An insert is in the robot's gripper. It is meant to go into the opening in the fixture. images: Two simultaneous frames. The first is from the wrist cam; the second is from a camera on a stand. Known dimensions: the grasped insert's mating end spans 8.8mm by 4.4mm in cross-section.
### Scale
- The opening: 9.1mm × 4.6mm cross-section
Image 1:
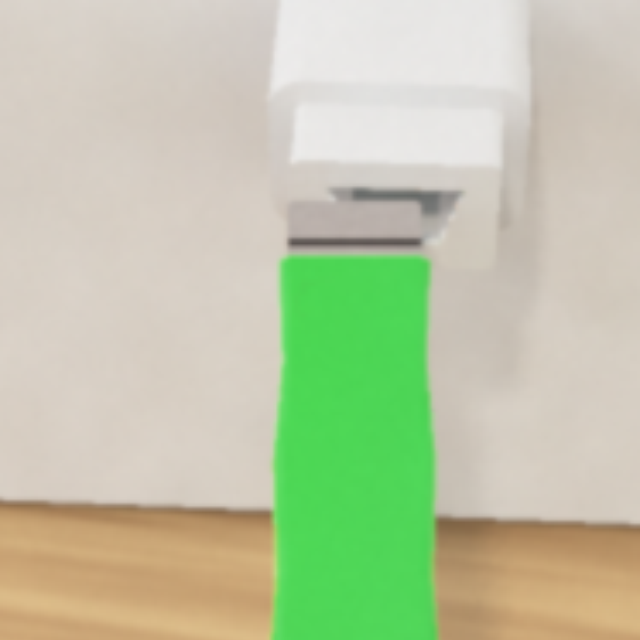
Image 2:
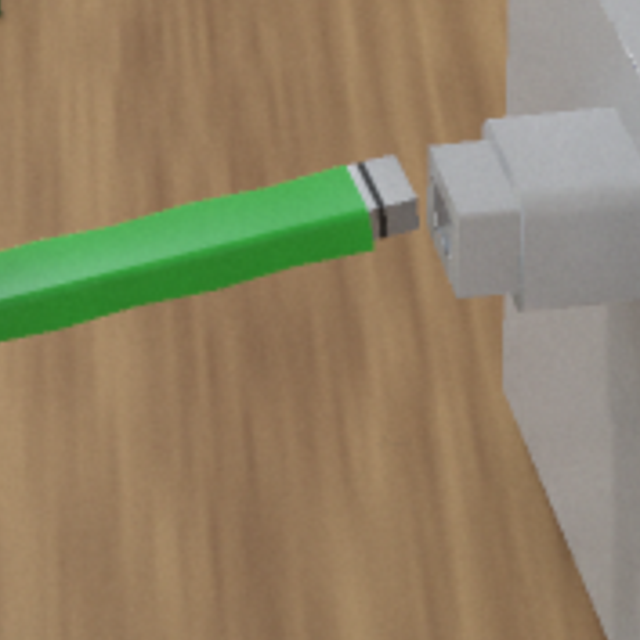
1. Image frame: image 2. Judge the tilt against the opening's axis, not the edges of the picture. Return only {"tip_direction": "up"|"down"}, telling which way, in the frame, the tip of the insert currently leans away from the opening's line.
{"tip_direction": "up"}

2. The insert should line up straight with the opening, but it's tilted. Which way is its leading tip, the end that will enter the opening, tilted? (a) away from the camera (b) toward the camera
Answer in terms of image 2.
b

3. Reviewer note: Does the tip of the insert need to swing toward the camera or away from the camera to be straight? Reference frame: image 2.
The tip needs to swing 2° away from the camera.

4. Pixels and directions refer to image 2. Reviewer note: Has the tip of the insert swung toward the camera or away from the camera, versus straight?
The tip has swung 2° toward the camera.

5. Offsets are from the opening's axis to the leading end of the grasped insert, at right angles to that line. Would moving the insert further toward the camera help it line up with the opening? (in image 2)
Yes

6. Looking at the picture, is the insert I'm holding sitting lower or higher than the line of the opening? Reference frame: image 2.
higher

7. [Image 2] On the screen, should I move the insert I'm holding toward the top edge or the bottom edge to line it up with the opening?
bottom
